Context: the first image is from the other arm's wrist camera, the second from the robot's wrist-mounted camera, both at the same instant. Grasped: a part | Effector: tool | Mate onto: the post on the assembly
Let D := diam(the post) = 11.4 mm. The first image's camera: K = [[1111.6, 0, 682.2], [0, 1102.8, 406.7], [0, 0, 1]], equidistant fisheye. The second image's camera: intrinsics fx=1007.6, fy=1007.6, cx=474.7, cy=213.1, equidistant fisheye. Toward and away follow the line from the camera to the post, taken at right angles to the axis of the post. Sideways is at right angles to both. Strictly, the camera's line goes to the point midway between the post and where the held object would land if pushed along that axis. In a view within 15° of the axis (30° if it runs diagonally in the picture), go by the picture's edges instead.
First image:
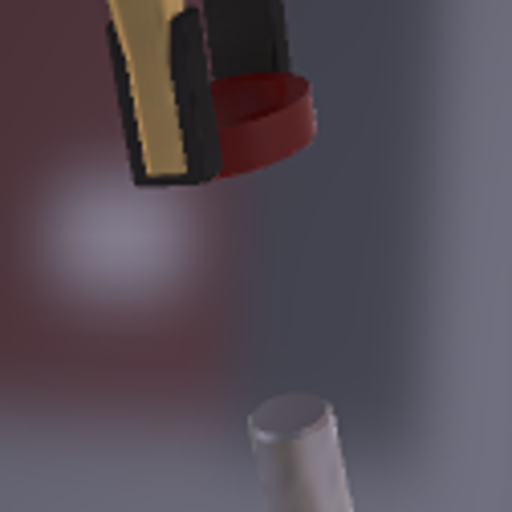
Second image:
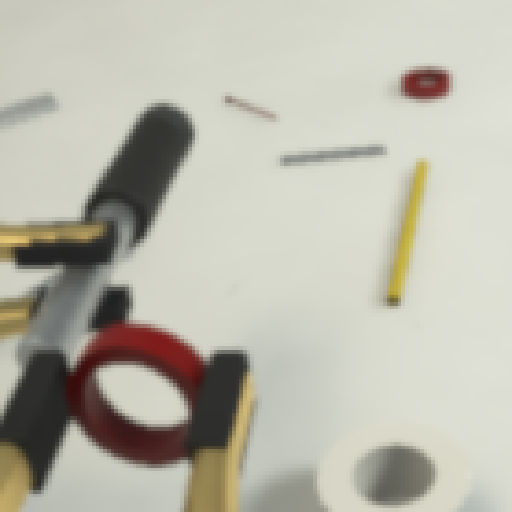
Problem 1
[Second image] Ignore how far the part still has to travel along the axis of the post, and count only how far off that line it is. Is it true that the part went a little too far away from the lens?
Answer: No
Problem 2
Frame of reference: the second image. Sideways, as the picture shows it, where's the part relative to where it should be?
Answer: Too far right
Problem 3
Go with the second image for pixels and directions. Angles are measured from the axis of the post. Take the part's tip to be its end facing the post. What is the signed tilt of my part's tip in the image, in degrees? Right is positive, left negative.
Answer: 4°
